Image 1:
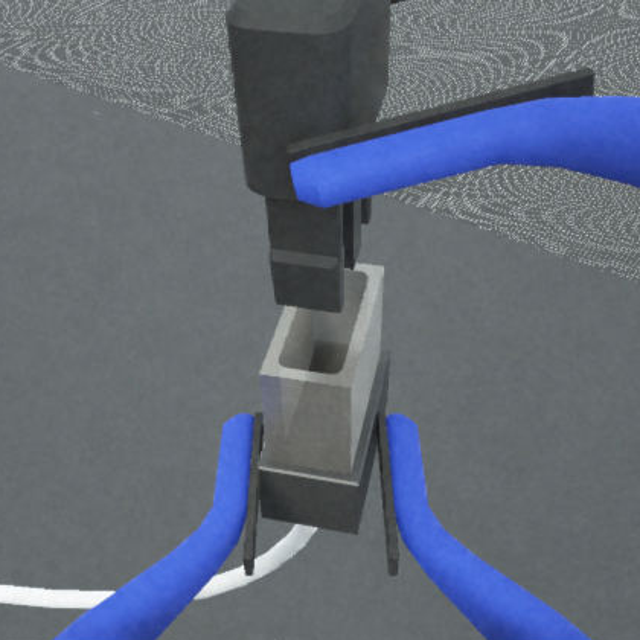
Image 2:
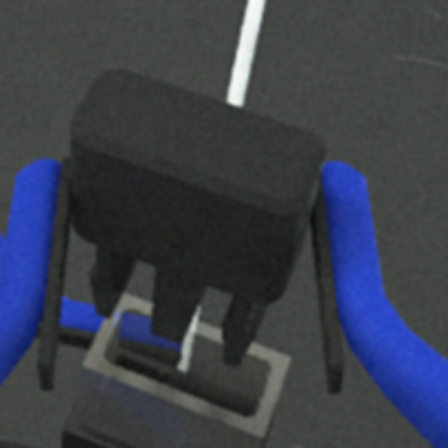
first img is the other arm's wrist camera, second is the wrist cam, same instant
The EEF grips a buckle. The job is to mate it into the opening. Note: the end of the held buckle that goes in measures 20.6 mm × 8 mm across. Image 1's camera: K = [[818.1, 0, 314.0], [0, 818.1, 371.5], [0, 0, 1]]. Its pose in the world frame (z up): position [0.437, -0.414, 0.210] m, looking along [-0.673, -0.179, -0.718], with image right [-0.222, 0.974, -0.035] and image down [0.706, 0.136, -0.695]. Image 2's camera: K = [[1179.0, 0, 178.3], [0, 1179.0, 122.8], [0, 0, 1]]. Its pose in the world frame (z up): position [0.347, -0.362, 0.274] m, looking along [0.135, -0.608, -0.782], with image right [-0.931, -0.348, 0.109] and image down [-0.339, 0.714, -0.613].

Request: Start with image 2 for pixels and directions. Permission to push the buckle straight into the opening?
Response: Not yet. Swing the buckle's rear end 3 degrees right, pivoting on its leading end. Shift the buckle 2.6 mm right. Then push it straight in.
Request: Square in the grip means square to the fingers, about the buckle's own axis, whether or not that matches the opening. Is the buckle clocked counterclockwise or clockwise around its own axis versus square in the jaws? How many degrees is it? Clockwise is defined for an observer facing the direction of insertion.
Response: clockwise, 21 degrees
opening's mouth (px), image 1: [325, 316]
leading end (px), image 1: [325, 257]
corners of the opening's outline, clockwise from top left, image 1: [312, 265], [370, 272], [340, 375], [275, 366]
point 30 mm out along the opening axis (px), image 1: [321, 114]
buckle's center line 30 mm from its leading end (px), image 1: [317, 20]
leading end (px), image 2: [178, 314]
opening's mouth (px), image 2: [188, 361]
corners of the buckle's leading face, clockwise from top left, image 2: [120, 262], [260, 314], [238, 369], [94, 314]
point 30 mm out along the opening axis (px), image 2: [219, 239]
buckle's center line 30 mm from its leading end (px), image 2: [194, 167]
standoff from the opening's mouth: 12.3 mm
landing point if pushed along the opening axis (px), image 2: [168, 359]
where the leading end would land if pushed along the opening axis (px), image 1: [327, 329]
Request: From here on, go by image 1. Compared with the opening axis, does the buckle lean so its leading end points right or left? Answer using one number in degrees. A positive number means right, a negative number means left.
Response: 1
